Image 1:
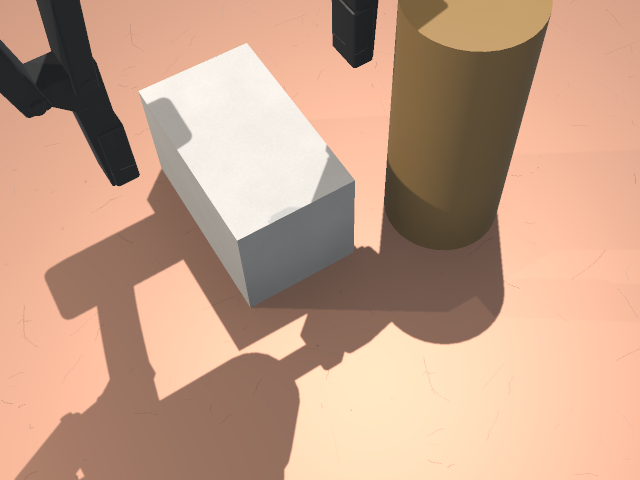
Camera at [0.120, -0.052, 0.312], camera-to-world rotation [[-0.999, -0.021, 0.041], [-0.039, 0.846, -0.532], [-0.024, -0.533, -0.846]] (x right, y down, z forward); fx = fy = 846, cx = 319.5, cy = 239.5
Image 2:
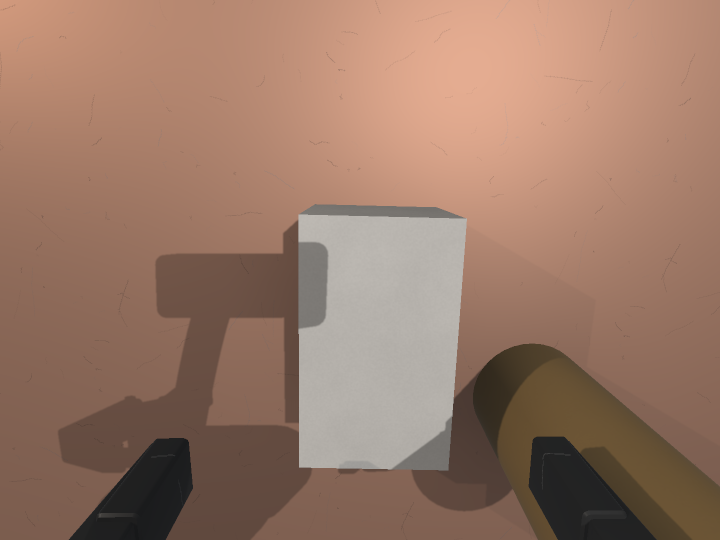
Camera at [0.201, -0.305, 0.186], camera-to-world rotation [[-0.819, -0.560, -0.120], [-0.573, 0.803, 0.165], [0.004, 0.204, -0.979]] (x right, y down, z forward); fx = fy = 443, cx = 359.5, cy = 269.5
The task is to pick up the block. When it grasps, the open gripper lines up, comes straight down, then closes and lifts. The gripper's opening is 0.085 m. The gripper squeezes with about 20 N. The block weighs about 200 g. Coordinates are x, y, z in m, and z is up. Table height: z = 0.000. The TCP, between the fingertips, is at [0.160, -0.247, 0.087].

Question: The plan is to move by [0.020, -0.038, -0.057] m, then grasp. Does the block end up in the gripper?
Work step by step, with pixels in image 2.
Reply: Open fingertips: [256, 258] and [494, 257]
Their height above the table: 0.030 m
Way in: clear.
The fingers overlap it by 0.022 m from their tips.
Width at the pads: 0.050 m
Once gripped, the pads press on it head-on.
Weight: about 200 g
Center of mass: [375, 324], 0.026 m horizontally from the middle of where it's gripped
The pads can hold that.
Answer: Yes.
